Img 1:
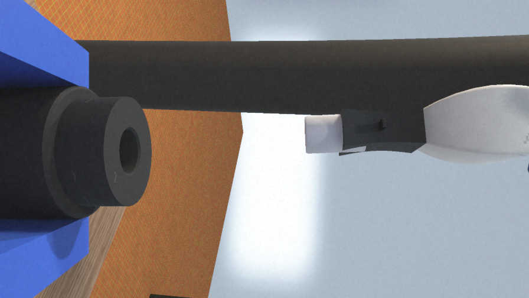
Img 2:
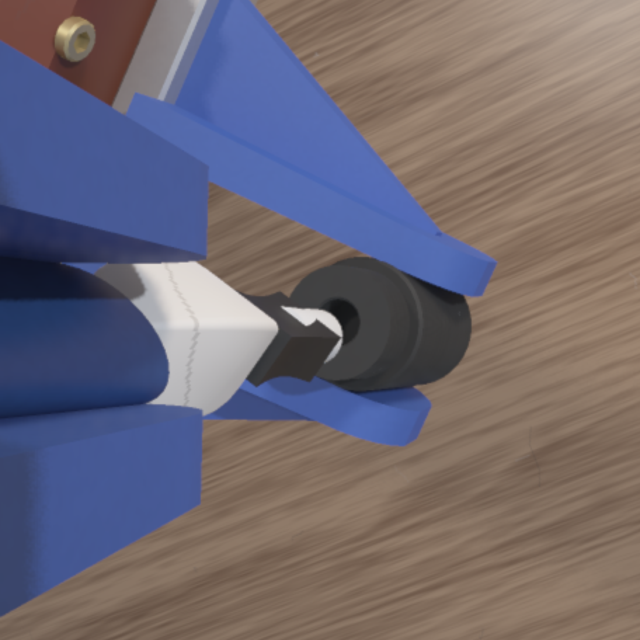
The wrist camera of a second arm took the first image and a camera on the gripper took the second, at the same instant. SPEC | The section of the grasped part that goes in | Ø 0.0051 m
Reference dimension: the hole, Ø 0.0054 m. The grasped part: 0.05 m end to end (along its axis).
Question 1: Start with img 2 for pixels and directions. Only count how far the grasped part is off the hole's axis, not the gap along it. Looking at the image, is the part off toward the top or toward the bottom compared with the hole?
It's off toward the bottom of the image.
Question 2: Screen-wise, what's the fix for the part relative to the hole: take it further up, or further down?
Take it further up on the screen.
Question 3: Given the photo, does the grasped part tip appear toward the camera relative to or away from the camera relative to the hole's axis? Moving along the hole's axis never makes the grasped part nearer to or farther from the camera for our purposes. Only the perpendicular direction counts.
toward
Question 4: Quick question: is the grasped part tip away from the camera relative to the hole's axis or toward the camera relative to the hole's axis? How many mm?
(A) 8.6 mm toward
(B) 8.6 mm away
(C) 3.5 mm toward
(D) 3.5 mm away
A
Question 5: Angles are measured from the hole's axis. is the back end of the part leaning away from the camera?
no
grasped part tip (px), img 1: (305, 134)
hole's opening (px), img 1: (130, 151)
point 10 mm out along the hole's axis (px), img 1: (210, 150)
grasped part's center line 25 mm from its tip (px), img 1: (497, 126)
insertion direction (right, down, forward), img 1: [-0.99, 0.01, 0.14]
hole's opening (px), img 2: (336, 322)
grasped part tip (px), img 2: (317, 337)
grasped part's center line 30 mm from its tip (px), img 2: (122, 333)
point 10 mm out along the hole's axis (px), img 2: (292, 320)
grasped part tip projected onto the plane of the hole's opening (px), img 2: (405, 338)
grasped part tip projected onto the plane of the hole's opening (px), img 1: (156, 137)
